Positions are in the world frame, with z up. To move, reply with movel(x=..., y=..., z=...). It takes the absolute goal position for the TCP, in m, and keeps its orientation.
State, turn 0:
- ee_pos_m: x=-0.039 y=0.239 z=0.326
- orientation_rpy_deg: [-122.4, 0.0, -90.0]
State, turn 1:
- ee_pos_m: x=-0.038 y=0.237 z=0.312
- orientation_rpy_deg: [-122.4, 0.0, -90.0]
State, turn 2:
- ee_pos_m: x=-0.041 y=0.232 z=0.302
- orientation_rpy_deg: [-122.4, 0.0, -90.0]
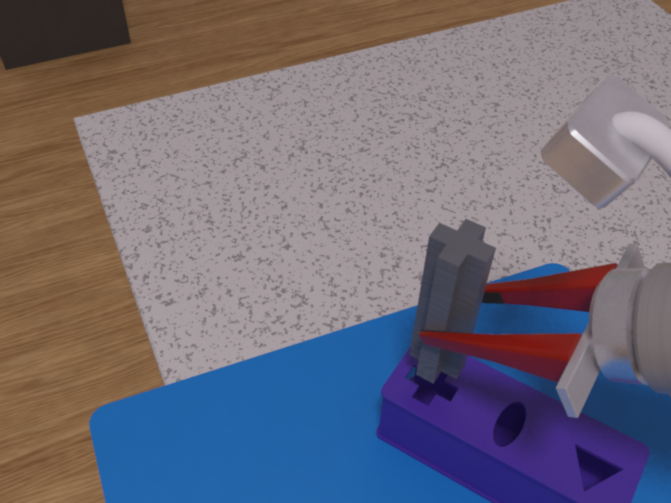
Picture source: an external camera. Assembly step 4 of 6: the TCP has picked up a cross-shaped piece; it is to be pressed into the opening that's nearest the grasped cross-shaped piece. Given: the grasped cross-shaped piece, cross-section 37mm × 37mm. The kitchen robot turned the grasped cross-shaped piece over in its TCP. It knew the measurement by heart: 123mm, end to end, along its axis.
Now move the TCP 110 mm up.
movel(x=-0.041, y=0.232, z=0.412)
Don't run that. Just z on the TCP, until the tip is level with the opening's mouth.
movel(x=-0.041, y=0.232, z=0.272)
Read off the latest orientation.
[-122.4, 0.0, -90.0]
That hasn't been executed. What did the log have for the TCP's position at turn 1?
x=-0.038 y=0.237 z=0.312
